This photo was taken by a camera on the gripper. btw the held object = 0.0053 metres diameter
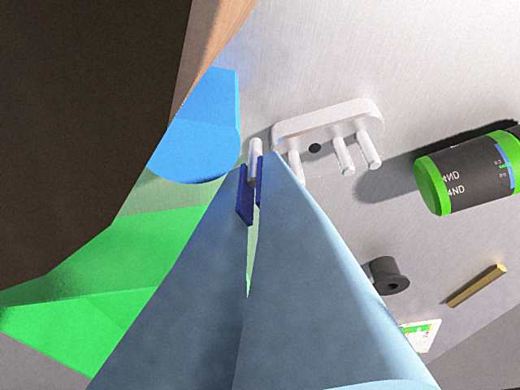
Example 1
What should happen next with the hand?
Swing the held object's back end 3 deg to the right and 6 deg away from the viewer, pivoting on its tip. Shift the held object 24.1 mm to the right and 9.9 mm away from the viewer. Then guide it straight in.
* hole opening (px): [314, 148]
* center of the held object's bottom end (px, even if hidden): [255, 142]
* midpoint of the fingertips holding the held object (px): [256, 167]
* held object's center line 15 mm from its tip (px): [254, 162]
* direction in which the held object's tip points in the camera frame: [0.02, -0.65, 0.76]
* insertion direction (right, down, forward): [-0.06, -0.72, 0.69]
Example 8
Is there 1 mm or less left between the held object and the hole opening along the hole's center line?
yes
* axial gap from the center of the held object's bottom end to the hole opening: 0.4 mm
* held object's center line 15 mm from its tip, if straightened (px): [257, 165]
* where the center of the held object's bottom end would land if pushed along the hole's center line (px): [255, 141]
